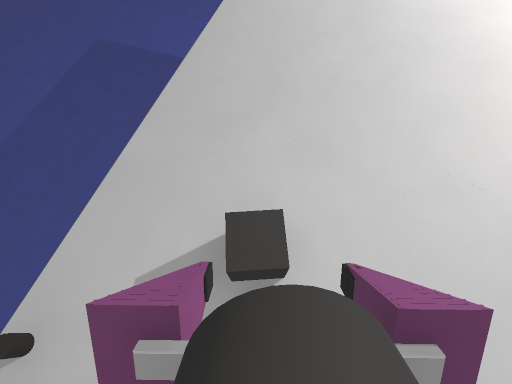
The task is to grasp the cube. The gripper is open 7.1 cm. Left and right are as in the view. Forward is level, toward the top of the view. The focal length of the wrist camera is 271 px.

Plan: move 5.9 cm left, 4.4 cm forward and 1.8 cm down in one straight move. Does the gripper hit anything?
No

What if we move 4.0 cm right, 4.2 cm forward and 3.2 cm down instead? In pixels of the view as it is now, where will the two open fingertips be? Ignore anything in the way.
(278, 221) and (375, 222)

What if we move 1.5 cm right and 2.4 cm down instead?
(241, 279) and (354, 281)

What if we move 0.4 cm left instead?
(205, 273) and (333, 274)

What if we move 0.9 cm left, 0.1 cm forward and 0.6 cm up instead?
(195, 270) and (327, 271)

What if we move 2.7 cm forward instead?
(216, 227) and (334, 228)

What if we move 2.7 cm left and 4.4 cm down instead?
(183, 284) and (285, 285)

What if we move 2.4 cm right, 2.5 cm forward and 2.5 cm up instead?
(256, 214) and (394, 215)
